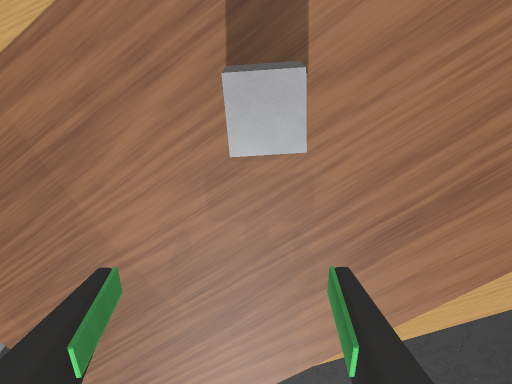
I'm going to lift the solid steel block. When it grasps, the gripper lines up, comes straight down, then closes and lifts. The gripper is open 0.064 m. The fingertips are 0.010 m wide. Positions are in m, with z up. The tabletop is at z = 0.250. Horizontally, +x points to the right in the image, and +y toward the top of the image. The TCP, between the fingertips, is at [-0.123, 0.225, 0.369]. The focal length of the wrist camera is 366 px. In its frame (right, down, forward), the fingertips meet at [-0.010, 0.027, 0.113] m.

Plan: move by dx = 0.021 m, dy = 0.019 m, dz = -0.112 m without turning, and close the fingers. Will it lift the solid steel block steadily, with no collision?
Yes

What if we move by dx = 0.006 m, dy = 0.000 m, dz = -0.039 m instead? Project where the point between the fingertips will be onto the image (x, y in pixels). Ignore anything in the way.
[245, 218]

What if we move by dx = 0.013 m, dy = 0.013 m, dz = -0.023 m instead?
[263, 208]
